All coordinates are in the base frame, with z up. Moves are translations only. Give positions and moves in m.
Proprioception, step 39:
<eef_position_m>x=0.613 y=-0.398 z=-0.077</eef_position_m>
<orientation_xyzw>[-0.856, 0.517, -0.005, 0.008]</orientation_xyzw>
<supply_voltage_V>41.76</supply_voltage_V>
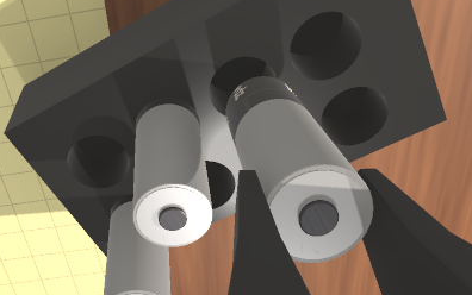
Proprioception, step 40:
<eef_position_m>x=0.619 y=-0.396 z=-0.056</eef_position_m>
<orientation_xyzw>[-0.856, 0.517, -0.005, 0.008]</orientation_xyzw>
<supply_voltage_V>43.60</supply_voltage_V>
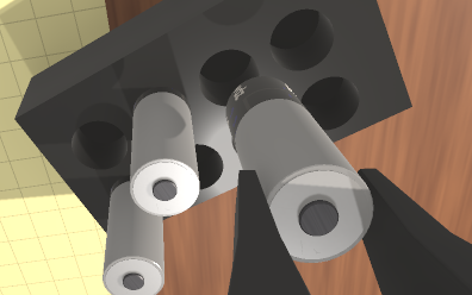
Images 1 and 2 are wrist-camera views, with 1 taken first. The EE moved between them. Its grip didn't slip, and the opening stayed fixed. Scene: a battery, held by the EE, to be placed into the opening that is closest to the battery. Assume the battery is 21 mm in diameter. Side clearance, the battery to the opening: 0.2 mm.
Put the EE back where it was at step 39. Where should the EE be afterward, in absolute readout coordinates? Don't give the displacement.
x=0.613 y=-0.398 z=-0.077
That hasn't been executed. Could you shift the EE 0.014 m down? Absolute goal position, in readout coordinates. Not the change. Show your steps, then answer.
Now at x=0.619 y=-0.396 z=-0.056
Move by x=0.000 y=0.000 z=-0.014
x: 0.619 + 0.000 = 0.619
y: -0.396 + 0.000 = -0.396
z: -0.056 - 0.014 = -0.070
Final answer: x=0.619 y=-0.396 z=-0.070
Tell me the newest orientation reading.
[-0.856, 0.517, -0.005, 0.008]
